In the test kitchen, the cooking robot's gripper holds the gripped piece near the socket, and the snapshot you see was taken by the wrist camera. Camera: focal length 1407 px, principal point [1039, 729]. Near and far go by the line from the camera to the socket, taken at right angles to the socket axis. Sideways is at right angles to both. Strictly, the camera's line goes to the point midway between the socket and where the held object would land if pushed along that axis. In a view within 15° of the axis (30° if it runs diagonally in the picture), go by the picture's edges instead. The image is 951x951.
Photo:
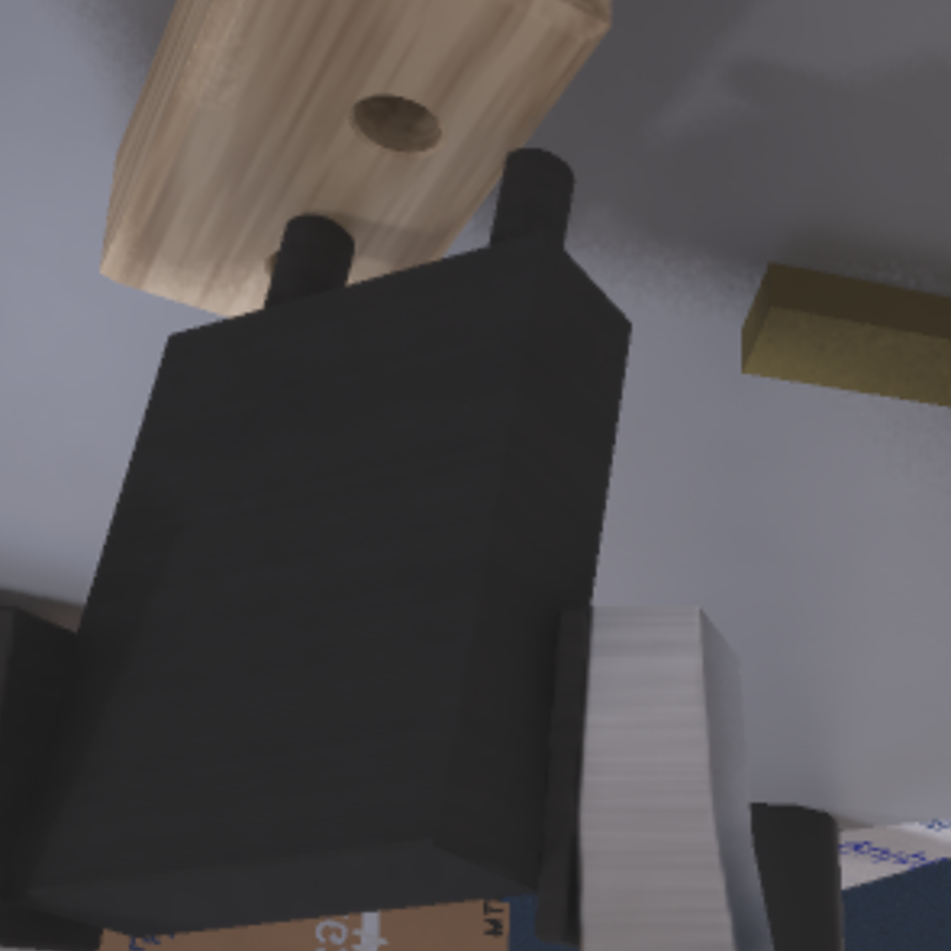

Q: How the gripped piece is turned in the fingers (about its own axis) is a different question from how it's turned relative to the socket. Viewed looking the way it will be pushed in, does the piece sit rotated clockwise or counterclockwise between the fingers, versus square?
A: counterclockwise
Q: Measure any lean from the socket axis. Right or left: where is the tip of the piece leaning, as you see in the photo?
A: right
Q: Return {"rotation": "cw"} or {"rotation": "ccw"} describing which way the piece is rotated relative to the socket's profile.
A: {"rotation": "cw"}
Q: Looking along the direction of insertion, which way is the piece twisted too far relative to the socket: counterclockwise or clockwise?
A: clockwise
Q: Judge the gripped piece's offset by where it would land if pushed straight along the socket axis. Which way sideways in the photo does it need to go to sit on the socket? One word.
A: left
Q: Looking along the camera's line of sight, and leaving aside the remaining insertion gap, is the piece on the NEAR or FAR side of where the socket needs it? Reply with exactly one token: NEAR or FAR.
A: NEAR
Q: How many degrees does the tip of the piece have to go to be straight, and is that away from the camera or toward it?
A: 2°, toward the camera
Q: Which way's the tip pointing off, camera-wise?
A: Away from the camera.
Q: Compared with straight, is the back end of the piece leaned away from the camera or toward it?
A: Toward the camera
